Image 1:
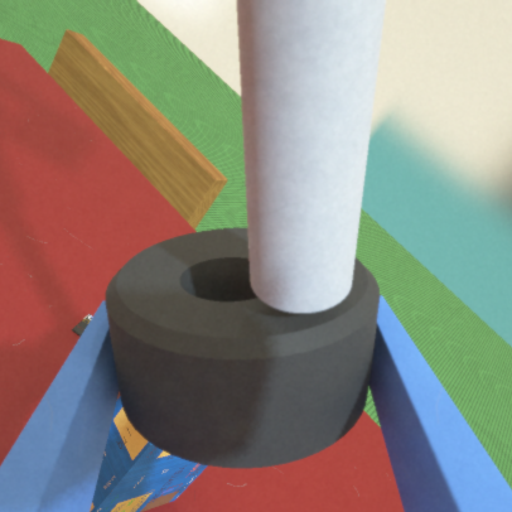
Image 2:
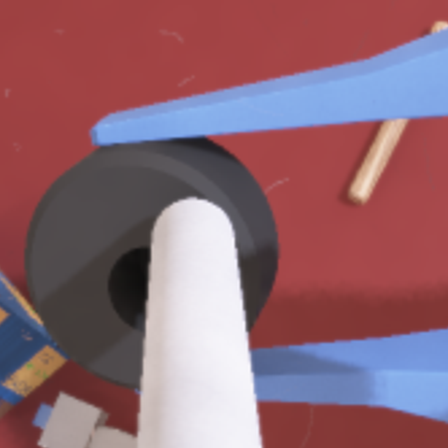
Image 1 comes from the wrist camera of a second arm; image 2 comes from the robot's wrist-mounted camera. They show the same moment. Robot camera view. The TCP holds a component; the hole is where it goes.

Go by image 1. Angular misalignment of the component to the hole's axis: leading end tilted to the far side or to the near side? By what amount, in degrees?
far side, 14 degrees
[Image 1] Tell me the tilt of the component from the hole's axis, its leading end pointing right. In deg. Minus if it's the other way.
1
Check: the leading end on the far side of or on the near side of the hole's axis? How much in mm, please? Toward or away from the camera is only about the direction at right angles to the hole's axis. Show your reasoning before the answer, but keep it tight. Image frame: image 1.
Image 1: leading end at (300, 278), hole at (230, 277)
Image 2: leading end at (193, 240), hole at (151, 291)
Let g be the gap along the axis, d the offset away from image 1's camera, and s the offset to the right in image 1
s ≈ 10.5 mm
In image 1 it looks -0.3 mm out along the axis: 0.9 g + 0.44 d - 0.03 s = -0.3
In image 2 it looks 0.1 mm across the axis (right is positive): -0.73 d - 0.69 s = 0.1
Solving: g = 4.9 mm, d = -10.1 mm
Final answer: near side, 10.1 mm
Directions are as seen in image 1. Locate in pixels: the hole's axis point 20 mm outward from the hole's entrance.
(226, 152)
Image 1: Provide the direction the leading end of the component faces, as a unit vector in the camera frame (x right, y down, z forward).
[0.05, 0.74, 0.68]
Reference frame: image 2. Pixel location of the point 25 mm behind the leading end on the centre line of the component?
(194, 289)
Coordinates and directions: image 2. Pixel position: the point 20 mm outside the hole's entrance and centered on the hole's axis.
(119, 330)
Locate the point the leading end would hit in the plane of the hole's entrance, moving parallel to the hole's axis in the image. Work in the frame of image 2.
(199, 232)
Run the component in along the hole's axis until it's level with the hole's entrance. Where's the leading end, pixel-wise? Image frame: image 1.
(299, 308)
